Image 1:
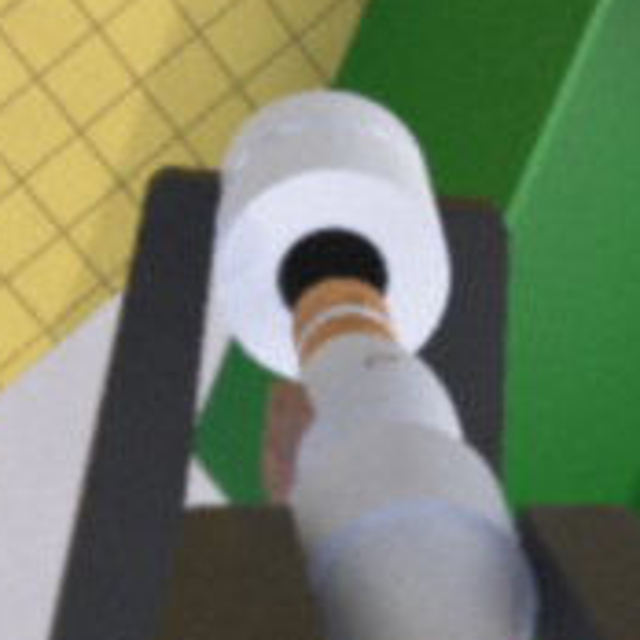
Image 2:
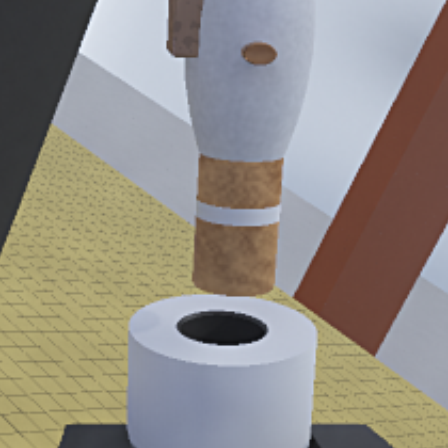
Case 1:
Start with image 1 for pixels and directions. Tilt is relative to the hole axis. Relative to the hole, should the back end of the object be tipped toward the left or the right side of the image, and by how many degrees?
Toward the left side, 3 degrees

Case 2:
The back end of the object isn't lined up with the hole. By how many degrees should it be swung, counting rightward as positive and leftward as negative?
-3°

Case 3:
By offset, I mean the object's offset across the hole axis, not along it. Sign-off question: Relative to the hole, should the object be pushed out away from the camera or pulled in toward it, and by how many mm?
In toward the camera, 2.1 mm

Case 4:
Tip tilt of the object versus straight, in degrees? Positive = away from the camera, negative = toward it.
+4°
